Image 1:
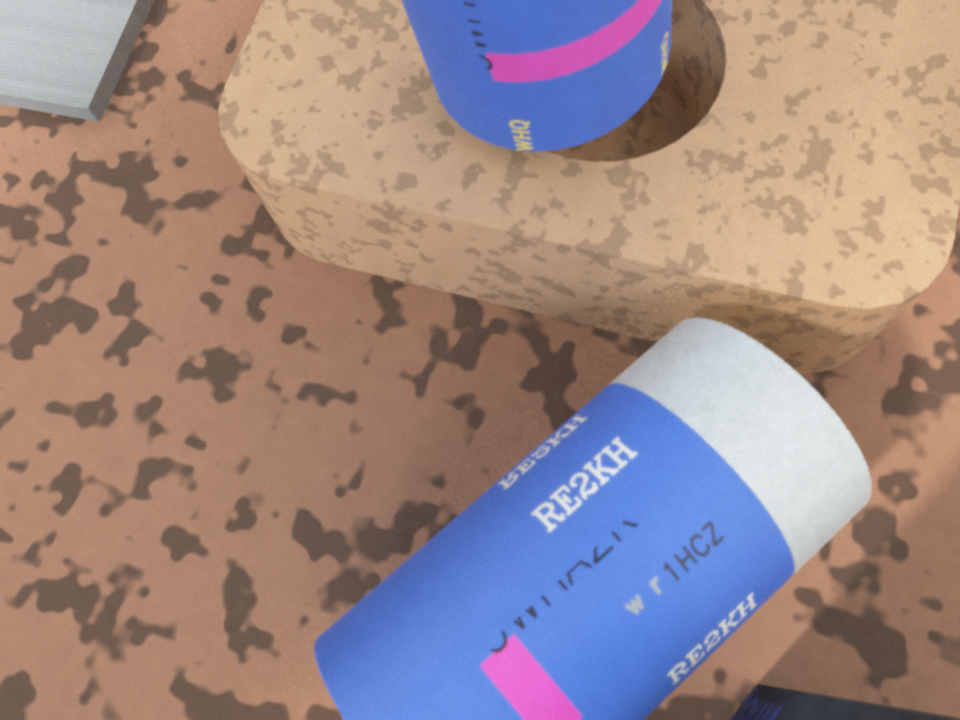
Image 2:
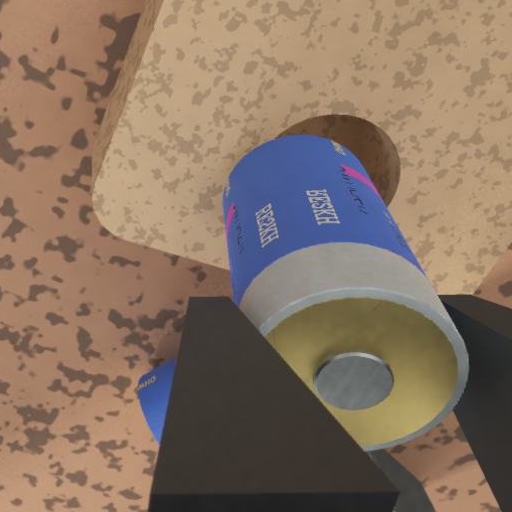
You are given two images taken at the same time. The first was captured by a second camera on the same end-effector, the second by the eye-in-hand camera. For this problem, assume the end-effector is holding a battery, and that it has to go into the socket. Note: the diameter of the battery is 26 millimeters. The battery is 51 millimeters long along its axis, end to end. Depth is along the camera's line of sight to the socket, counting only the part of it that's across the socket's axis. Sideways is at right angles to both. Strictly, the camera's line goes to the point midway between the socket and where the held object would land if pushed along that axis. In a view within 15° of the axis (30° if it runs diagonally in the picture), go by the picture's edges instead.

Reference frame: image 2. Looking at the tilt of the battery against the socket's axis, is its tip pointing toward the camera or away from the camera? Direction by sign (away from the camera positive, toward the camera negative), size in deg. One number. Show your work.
Tip at (294, 198)
50 mm back along its center line: (351, 376)
If it were straight, that would be at (402, 385)
The difference has a component of 26.1 px toward the camera
At about 6.25 px/mm, that's 26.1 / 6.25 = 4.2 mm
Its rear end leans asin(4.2 / 50) = 5° that way, so its tip points away from the camera
Answer: 5
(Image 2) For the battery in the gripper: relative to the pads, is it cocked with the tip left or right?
right
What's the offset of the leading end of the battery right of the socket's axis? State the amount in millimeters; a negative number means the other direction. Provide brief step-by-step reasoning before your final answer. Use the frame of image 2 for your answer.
Tip at (294, 198), socket at (323, 182)
Gap along the axis ≈ 3.5 mm
Pushed straight in, it lands at (289, 190)
Its miss has a component of 32.9 px left
Scale that way ≈ 5.55 px/mm
Offset = 32.9 / 5.55 = 5.9 mm
Answer: -5.9
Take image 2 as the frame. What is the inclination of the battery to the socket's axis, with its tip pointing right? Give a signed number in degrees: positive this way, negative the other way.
5
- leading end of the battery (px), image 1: (548, 50)
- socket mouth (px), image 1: (601, 55)
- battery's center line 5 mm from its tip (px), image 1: (542, 17)
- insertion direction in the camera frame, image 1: [0.07, 0.33, 0.94]
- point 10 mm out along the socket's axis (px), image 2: (340, 207)
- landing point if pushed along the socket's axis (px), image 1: (548, 71)
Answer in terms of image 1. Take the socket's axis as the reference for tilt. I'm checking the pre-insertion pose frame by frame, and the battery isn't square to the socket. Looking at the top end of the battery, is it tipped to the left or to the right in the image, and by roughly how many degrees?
To the left, about 7°
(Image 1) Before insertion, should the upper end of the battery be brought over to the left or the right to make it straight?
right
